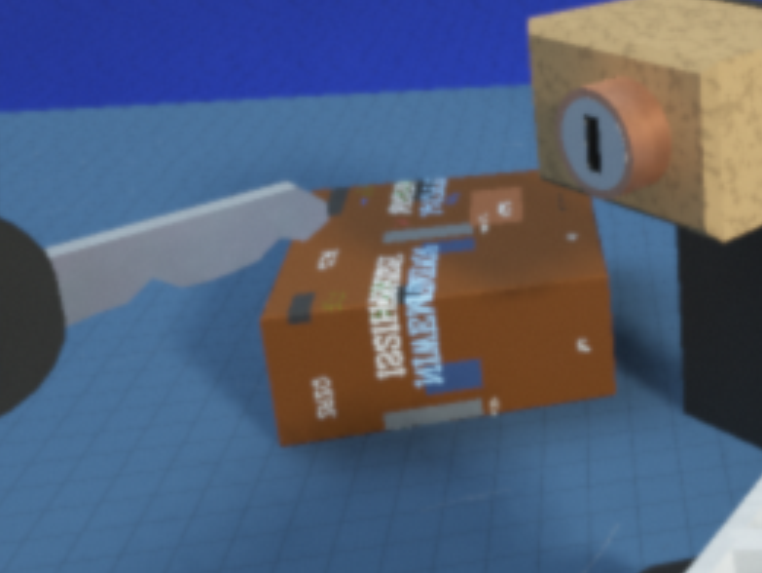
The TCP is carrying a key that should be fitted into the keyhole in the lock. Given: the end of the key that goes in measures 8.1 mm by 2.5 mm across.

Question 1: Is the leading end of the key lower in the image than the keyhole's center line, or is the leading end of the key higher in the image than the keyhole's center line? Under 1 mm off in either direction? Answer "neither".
higher
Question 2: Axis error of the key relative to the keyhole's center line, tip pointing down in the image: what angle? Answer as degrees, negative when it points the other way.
0
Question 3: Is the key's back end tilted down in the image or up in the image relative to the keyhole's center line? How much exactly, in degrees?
0 deg
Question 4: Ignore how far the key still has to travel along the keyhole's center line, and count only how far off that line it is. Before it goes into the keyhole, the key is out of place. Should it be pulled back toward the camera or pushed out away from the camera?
Pushed out
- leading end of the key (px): (321, 208)
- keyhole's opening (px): (593, 144)
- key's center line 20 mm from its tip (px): (135, 264)
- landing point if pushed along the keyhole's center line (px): (592, 126)
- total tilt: 0 deg
